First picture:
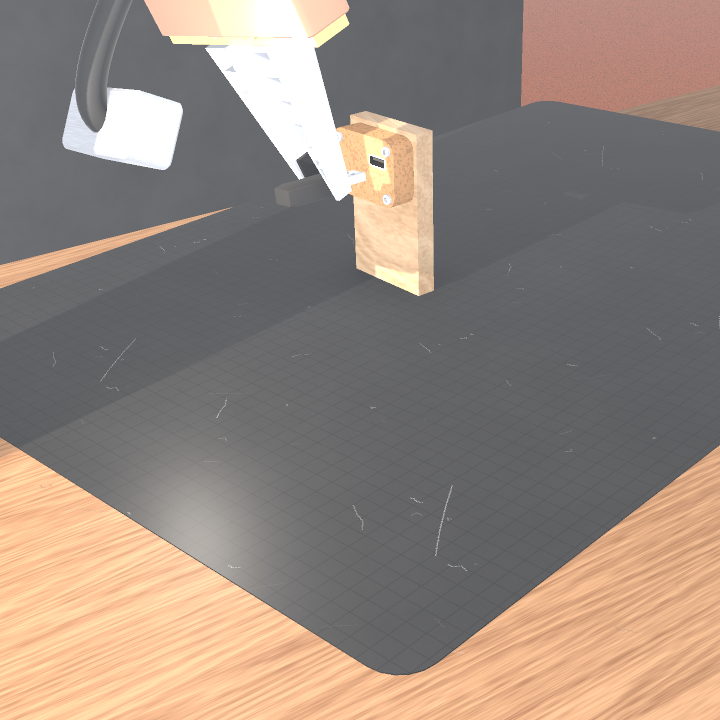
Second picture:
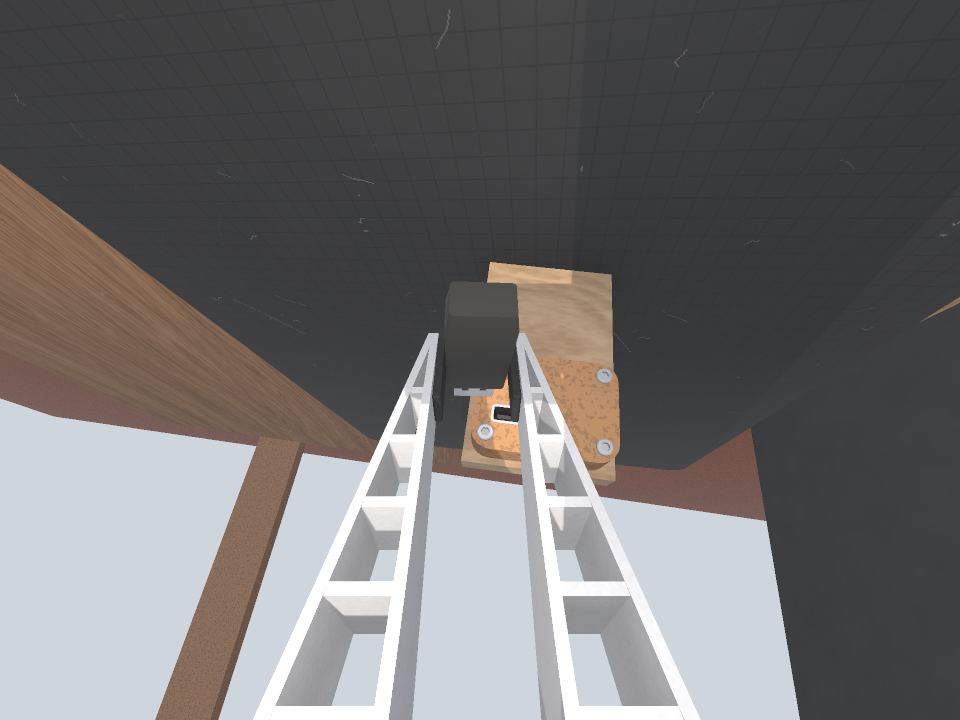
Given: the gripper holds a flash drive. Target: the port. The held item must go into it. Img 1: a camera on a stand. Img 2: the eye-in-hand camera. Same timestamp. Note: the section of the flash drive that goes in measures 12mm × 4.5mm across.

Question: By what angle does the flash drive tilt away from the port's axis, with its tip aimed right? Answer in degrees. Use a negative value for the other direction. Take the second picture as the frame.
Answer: -3
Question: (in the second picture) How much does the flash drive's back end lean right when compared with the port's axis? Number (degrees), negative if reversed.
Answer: 3
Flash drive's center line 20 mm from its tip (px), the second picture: (476, 361)
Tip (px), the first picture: (359, 175)
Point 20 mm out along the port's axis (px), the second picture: (515, 395)
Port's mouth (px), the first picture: (377, 162)
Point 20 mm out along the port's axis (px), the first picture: (348, 170)
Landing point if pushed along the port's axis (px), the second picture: (473, 412)
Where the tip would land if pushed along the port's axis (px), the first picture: (392, 165)
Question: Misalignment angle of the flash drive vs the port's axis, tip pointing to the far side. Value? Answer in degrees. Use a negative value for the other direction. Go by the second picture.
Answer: -1
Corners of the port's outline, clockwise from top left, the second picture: (494, 406), (528, 410), (527, 423), (493, 419)
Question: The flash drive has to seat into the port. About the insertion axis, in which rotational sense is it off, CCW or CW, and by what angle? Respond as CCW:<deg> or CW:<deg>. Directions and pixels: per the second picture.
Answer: CCW:7
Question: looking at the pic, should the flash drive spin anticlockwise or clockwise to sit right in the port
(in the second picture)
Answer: clockwise
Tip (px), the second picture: (473, 389)
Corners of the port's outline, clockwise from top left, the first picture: (369, 155), (384, 160), (384, 169), (370, 164)
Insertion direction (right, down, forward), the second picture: [0.00, 0.44, 0.90]
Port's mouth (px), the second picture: (511, 414)
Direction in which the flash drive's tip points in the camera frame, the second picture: [-0.05, 0.45, 0.89]
